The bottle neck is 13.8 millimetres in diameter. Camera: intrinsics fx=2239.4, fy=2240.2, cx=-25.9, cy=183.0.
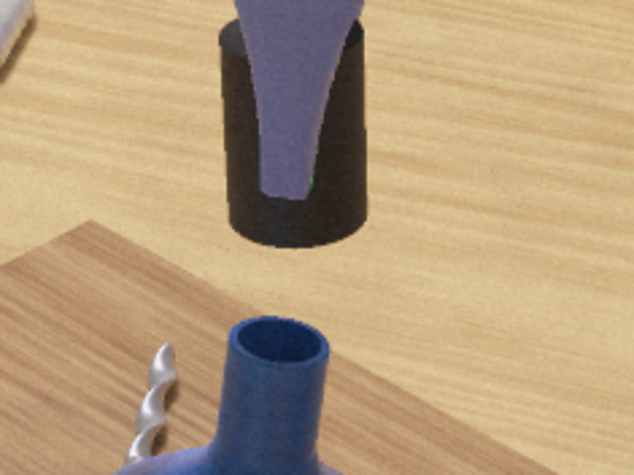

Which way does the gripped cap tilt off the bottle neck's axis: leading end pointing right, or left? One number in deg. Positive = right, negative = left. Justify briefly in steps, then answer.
Leading end at (297, 217)
10 mm back along its center line: (295, 148)
If it were straight, that would be at (306, 148)
The difference has a component of 11.6 px left
At about 7.85 px/mm, that's 11.6 / 7.85 = 1.5 mm
Its tail end leans asin(1.5 / 10) = 9° that way, so its leading end points right
So: 9
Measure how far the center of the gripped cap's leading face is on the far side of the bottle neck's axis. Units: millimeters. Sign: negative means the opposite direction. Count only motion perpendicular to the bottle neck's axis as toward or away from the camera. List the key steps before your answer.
Leading end at (297, 217), bottle neck at (279, 340)
Gap along the axis ≈ 18.2 mm
Pushed straight on, it lands at (281, 337)
Its miss has a component of 3.8 px away from the camera
Scale that way ≈ 3.72 px/mm
Offset = 3.8 / 3.72 = 1.0 mm
So: 1.0
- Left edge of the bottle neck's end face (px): (228, 333)
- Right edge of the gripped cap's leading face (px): (367, 217)
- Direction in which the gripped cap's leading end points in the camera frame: [0.10, 0.89, 0.44]
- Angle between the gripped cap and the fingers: 9 degrees
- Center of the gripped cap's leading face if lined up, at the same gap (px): (295, 220)
